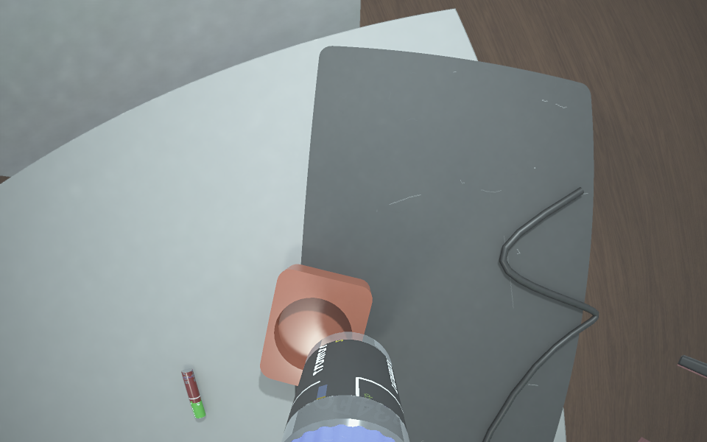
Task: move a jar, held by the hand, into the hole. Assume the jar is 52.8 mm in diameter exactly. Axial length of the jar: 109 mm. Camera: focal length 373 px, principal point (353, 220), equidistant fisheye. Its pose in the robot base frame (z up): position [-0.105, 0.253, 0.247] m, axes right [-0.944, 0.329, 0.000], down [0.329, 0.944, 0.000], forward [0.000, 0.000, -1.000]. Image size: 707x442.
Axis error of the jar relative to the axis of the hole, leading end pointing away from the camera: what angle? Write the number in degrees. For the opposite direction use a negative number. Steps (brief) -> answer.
If it were straight, the jar would be seen about 23° from end-on
It's seen about 26° from end-on
Its back end leans 26 - 23 = 3° away from the camera, so its leading end points towards the camera
Final answer: -3
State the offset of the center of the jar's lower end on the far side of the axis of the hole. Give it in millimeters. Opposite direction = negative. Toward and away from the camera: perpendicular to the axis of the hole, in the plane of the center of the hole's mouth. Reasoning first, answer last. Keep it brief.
Leading end at (348, 370), hole at (312, 335)
Gap along the axis ≈ 34.3 mm
Pushed straight in, it lands at (349, 351)
Its miss has a component of 9.2 px away from the camera
Scale that way ≈ 1.35 px/mm
Offset = 9.2 / 1.35 = 6.8 mm
Final answer: 6.8
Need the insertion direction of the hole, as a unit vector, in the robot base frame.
[0.00, 0.00, -1.00]
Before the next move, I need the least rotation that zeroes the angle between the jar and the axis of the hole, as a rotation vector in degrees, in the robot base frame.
[2, -1, 0]
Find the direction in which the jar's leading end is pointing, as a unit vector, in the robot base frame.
[-0.02, -0.04, -1.00]
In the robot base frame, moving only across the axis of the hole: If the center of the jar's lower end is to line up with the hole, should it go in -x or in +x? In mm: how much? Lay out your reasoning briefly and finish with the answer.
Move right ≈ -26.5 mm, along [-0.87, 0.49, 0.00]
Move away from the camera ≈ -6.8 mm, along [0.49, 0.87, 0.00]
x: -26.5 × -0.87 + -6.8 × 0.49 = 19.7 mm
Final answer: +x, 19.7 mm
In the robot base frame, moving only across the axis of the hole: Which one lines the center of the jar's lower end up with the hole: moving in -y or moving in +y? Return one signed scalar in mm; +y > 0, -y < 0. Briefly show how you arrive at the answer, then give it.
Move right ≈ -26.5 mm, along [-0.87, 0.49, 0.00]
Move away from the camera ≈ -6.8 mm, along [0.49, 0.87, 0.00]
y: -26.5 × 0.49 + -6.8 × 0.87 = -18.9 mm
Final answer: -18.9
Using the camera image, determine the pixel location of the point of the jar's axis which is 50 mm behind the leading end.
(346, 414)
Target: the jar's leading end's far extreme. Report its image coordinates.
(341, 404)
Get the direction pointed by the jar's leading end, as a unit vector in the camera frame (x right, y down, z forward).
[0.00, -0.05, 1.00]
